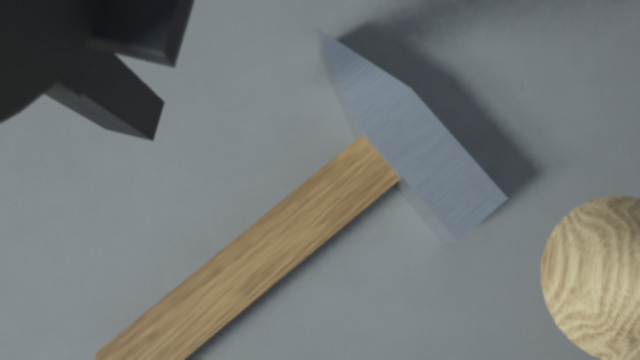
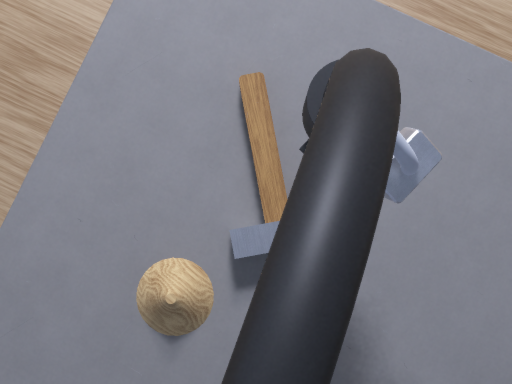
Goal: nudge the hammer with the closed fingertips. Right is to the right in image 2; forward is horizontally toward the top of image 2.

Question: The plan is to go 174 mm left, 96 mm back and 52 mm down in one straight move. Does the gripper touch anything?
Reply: No.
